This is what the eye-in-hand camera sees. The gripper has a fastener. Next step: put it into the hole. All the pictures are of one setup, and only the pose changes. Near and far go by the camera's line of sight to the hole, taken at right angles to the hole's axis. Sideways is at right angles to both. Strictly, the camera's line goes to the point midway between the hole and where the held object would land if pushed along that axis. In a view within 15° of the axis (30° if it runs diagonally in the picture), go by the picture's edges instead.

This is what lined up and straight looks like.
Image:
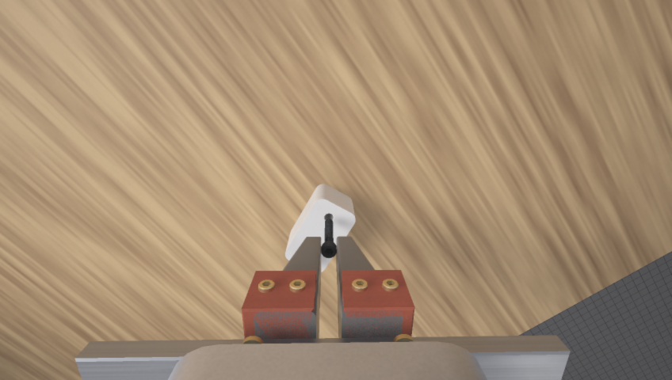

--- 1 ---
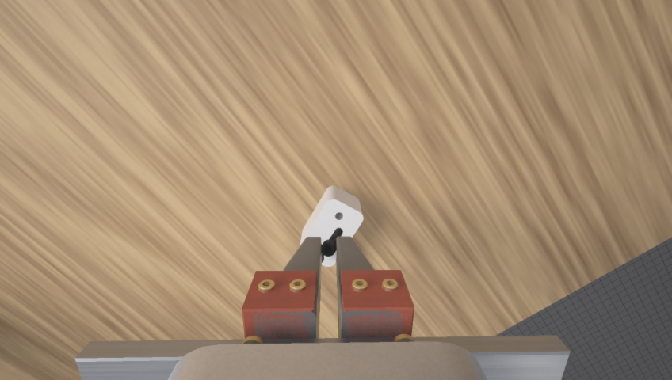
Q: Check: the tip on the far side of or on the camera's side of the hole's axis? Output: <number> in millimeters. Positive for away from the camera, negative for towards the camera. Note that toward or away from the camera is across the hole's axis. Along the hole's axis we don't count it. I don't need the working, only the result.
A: -1

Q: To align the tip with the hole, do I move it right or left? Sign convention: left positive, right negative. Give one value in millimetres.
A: -1

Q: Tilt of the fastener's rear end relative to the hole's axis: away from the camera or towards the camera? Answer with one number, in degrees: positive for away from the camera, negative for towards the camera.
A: -13

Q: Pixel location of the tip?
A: [339, 231]

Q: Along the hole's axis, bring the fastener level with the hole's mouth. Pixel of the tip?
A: [338, 214]

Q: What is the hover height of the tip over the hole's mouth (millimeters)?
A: 21 mm

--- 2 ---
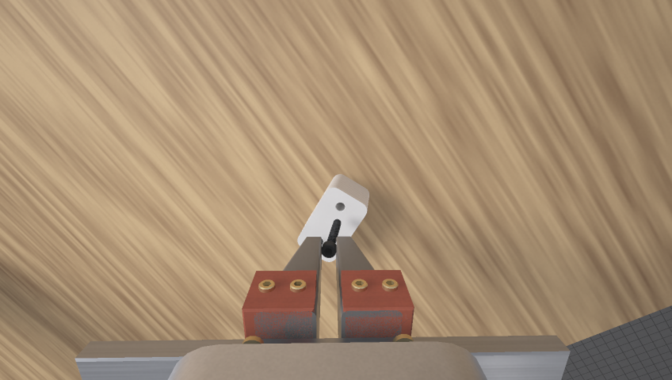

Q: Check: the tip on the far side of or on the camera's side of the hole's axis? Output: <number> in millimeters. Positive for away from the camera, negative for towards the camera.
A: 5

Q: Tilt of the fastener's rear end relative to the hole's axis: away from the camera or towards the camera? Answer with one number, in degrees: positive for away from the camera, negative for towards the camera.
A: -1

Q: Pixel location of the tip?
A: [337, 222]

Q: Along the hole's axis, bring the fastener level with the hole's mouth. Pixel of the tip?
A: [339, 216]

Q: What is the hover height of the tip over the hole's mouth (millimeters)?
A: 7 mm

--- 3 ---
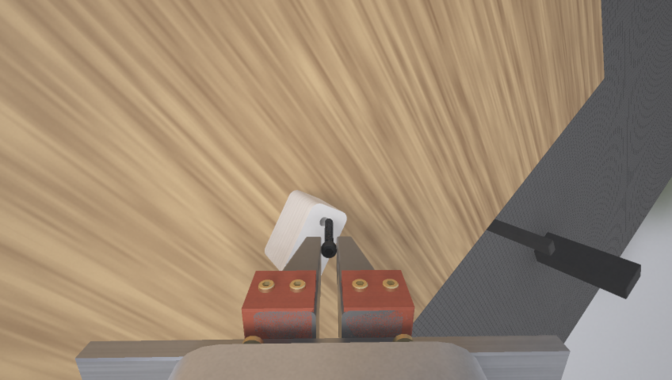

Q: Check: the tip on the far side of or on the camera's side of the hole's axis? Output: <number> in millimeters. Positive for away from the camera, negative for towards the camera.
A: 1

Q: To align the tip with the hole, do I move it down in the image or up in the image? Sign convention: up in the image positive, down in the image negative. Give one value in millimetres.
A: -1

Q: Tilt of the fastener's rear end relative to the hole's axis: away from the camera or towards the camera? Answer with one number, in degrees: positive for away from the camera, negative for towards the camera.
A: -24

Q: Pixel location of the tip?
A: [328, 221]

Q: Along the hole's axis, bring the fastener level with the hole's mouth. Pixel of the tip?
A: [327, 220]

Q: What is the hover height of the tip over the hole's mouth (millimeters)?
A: 2 mm

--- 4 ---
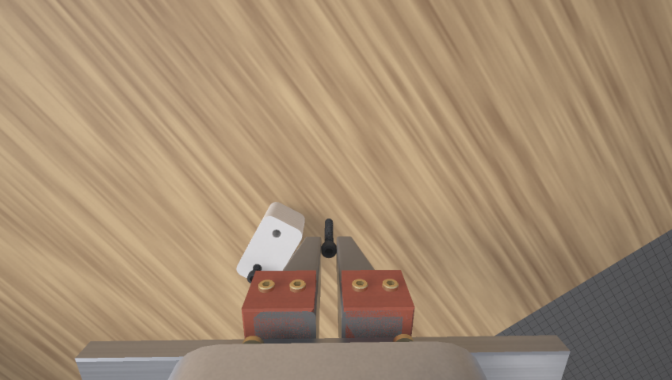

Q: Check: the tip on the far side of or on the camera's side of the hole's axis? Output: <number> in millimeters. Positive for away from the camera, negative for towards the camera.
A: -17

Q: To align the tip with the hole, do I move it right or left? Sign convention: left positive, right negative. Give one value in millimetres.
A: 24

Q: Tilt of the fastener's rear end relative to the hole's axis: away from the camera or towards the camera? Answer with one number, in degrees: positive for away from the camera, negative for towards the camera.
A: 3

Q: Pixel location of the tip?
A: [328, 221]

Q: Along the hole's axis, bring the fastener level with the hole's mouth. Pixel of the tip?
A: [328, 212]

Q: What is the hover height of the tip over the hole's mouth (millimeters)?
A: 13 mm

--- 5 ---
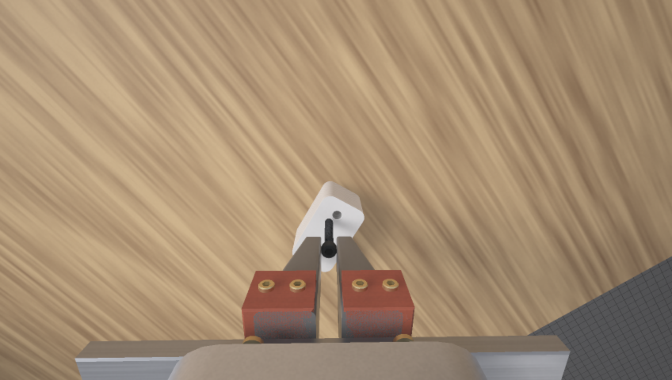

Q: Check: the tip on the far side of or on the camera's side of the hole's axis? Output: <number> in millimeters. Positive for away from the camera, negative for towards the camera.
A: 2

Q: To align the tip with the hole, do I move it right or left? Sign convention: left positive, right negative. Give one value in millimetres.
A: -4

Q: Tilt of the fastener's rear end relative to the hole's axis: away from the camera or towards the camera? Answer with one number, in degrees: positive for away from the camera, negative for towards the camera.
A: 0

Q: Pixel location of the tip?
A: [328, 221]

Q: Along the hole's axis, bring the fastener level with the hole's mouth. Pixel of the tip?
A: [328, 219]

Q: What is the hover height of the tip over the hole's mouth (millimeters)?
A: 2 mm
